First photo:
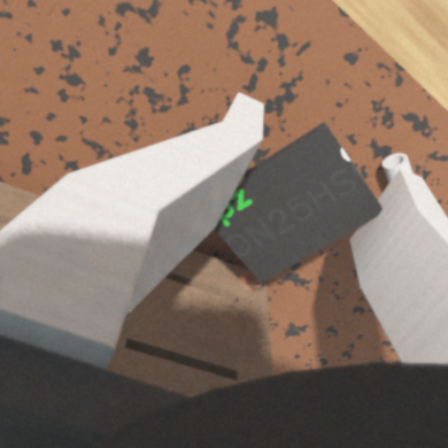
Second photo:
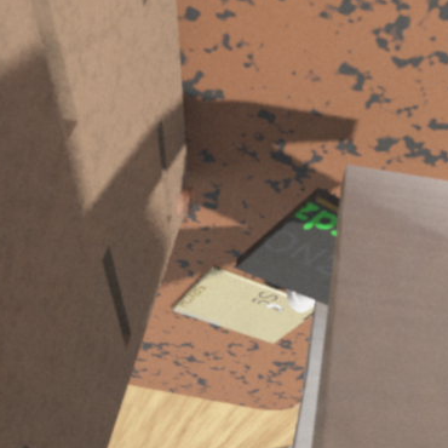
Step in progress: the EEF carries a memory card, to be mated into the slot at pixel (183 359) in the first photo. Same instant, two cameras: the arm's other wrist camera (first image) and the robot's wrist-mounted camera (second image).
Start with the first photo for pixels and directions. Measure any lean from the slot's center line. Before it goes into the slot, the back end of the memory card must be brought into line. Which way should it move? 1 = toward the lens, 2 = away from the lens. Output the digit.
1

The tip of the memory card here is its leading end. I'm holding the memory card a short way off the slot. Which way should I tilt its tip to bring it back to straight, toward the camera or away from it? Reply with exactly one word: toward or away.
away

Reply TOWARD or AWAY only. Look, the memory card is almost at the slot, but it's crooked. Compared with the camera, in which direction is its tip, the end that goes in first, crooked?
TOWARD

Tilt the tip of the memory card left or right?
Right

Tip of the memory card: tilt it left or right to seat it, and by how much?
Right by 28°

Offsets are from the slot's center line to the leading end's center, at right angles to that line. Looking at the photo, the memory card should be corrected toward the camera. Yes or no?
Yes

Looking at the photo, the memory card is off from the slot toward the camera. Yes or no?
No

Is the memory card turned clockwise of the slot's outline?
Yes.
